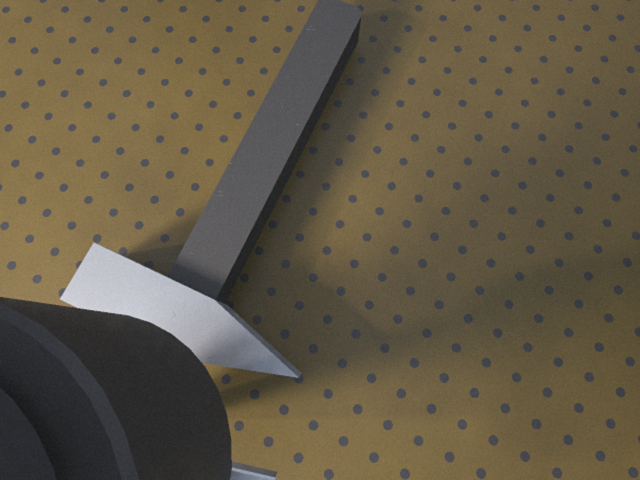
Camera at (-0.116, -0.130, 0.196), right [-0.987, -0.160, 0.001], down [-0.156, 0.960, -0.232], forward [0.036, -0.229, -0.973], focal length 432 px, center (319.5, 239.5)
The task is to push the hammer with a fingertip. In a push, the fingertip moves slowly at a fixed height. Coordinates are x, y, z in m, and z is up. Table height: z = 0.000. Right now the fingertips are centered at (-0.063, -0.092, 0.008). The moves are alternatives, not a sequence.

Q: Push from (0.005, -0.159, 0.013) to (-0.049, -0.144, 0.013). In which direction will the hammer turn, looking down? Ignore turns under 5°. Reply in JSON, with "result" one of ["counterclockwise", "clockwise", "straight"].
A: {"result": "straight"}

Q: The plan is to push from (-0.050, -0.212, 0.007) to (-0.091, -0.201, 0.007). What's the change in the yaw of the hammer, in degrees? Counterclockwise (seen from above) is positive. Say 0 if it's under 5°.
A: -25

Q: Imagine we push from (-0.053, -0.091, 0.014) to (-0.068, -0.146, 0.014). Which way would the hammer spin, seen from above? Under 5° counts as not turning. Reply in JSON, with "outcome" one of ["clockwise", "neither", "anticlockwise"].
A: {"outcome": "anticlockwise"}

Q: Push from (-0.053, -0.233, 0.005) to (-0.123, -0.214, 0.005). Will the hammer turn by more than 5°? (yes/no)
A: yes

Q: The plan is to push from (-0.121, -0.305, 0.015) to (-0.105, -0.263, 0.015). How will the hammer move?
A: It slides along with almost no turn.
